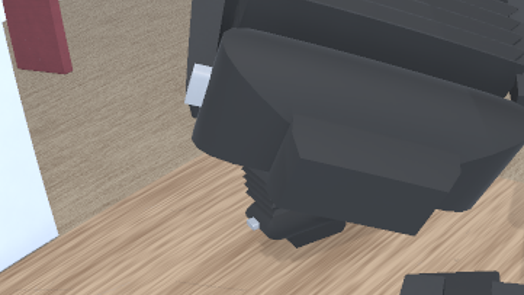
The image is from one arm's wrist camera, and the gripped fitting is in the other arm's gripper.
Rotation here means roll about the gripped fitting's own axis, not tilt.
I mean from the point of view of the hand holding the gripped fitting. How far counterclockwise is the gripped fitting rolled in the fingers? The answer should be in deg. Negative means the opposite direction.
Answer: 21
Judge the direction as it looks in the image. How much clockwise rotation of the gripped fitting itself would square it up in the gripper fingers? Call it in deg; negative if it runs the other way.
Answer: -21
